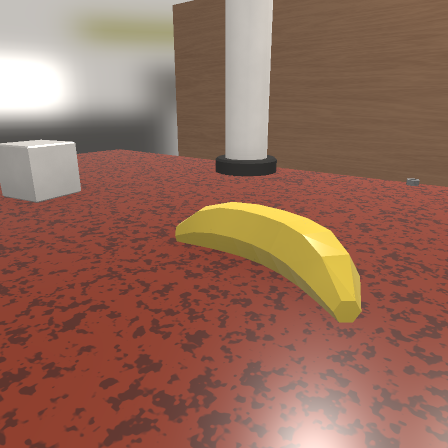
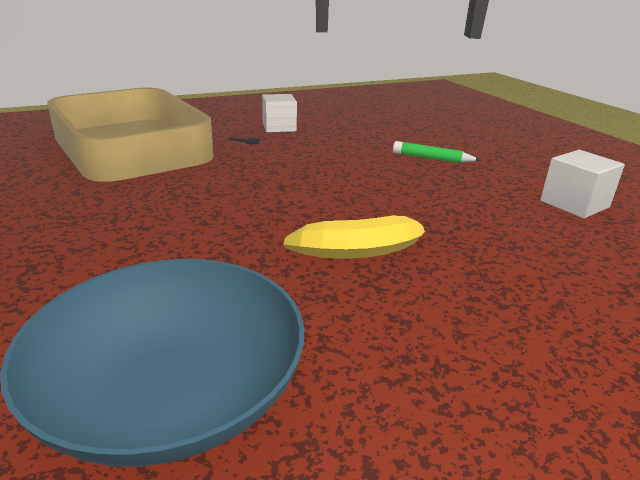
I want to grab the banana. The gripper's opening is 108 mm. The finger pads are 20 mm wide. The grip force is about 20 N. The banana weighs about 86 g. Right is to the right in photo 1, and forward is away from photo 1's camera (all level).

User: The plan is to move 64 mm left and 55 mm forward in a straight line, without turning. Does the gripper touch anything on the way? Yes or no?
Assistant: No
